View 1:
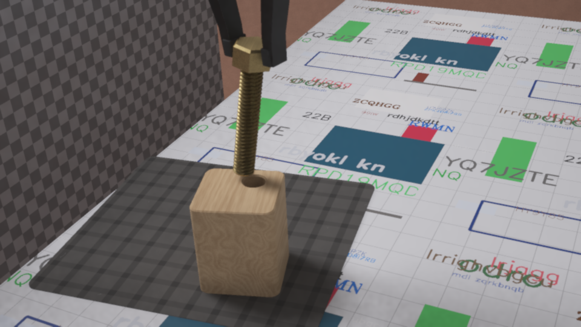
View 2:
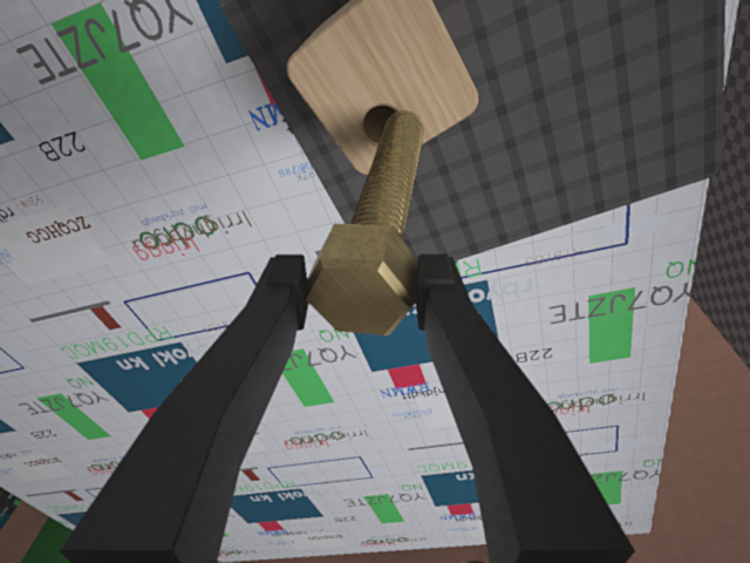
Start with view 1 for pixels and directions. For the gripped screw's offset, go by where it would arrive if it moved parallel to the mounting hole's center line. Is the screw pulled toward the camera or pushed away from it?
pushed

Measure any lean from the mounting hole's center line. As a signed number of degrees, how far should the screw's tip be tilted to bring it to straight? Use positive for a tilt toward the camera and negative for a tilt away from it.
+2°

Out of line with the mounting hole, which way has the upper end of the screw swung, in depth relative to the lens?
Toward the lens

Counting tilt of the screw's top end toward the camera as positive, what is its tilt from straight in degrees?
2°

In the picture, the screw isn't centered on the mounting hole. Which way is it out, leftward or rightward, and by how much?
Leftward, 9 mm

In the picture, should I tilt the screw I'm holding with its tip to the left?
No

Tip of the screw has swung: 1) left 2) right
1

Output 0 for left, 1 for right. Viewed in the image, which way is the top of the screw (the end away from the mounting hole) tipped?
1
